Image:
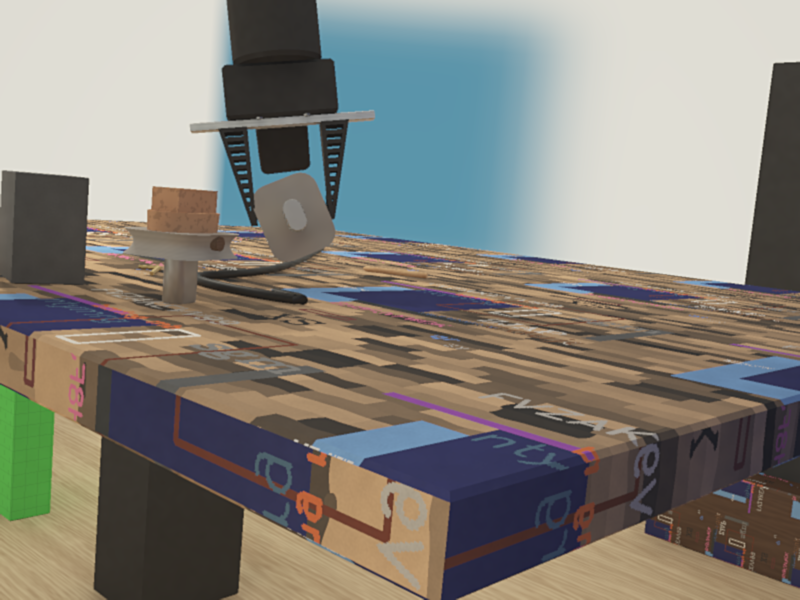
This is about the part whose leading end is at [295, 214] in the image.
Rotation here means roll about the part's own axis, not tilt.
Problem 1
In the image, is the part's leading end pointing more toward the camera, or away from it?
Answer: toward
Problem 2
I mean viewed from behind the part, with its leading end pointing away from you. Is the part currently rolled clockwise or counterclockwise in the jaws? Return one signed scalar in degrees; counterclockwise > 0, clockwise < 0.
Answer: -17.1
